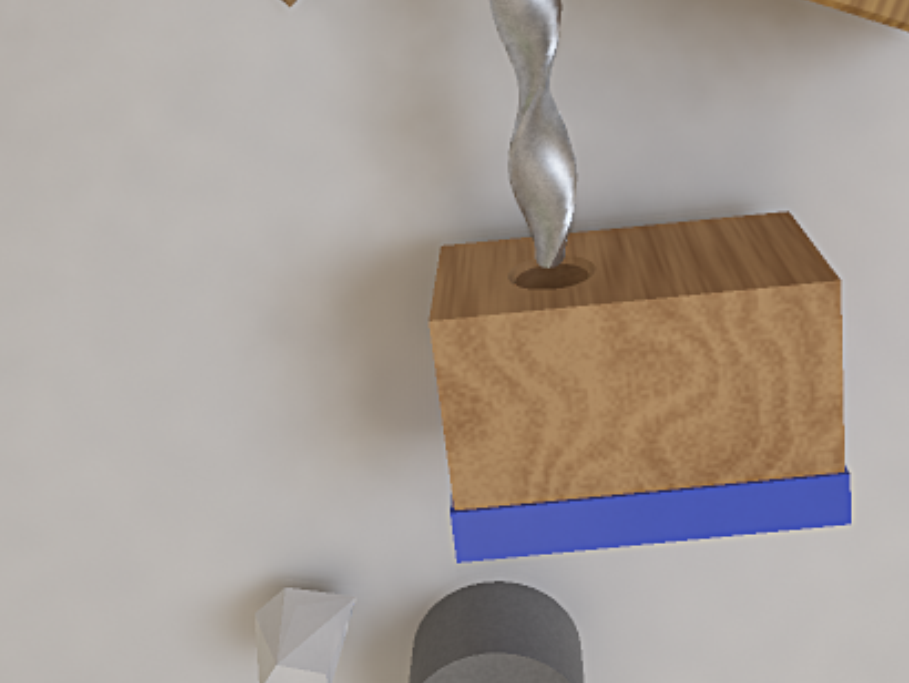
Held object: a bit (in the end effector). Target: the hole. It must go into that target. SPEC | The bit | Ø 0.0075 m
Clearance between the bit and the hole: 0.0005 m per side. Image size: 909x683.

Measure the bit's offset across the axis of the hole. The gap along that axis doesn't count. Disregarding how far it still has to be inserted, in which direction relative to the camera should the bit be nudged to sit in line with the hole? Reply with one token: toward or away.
away

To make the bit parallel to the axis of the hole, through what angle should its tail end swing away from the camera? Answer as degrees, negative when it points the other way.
0

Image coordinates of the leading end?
[550, 255]

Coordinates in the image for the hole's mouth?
[551, 271]

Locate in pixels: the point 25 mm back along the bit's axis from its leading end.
[528, 32]

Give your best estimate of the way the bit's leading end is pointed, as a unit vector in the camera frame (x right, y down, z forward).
[0.10, 0.96, 0.28]

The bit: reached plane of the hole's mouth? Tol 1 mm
no

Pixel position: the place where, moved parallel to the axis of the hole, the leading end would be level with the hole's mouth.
[553, 281]
